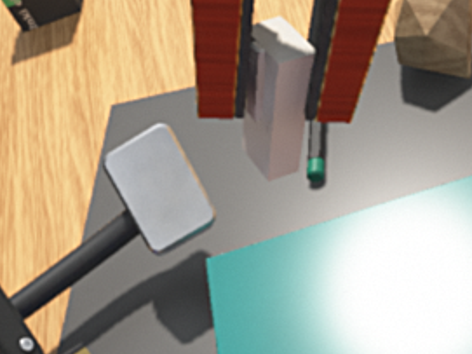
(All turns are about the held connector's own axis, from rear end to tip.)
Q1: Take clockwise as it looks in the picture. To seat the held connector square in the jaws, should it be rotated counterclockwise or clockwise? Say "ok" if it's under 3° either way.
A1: clockwise
